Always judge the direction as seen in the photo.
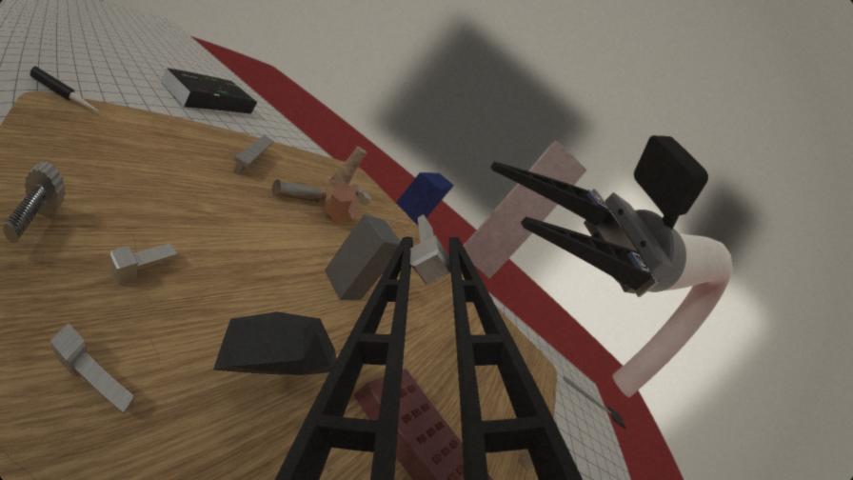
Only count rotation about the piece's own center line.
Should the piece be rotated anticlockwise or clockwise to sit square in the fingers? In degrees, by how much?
29.9° clockwise

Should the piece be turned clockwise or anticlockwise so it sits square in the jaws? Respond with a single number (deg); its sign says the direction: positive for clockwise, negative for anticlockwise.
29.9
